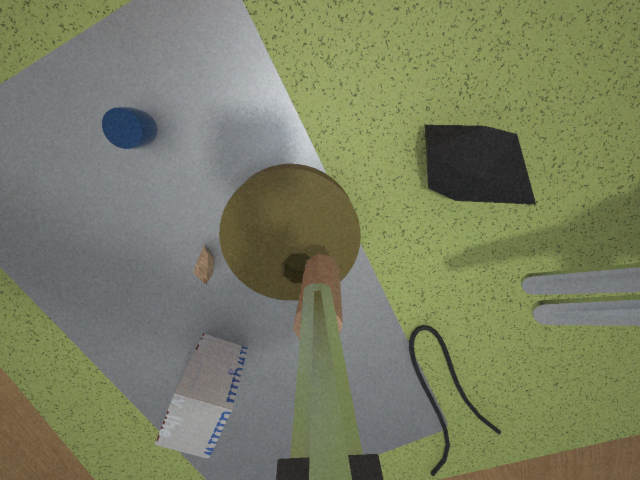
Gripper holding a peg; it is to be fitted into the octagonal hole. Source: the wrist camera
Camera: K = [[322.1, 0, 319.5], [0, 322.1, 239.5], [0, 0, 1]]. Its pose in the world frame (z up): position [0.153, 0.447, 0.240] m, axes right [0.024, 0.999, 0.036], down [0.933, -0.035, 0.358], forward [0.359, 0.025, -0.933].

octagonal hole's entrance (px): (299, 269)
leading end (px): (321, 270)
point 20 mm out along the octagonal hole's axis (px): (298, 282)
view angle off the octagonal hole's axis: 26°
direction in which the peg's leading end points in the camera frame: [0.03, -0.30, 0.95]
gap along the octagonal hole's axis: 30.7 mm
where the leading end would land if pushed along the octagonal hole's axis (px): (319, 251)
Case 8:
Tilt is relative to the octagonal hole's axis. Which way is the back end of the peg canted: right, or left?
It's canted left.
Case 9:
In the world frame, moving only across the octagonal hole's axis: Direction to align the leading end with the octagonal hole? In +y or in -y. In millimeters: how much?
15.6 mm -y
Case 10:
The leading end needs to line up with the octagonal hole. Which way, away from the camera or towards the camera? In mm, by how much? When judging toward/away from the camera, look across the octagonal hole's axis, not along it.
14.1 mm away
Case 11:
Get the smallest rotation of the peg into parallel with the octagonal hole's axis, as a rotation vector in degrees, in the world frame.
[-4, 3, 0]
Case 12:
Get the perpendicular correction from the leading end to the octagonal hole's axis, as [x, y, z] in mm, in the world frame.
[13.7, -15.6, 0.0]
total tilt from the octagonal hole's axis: 5°
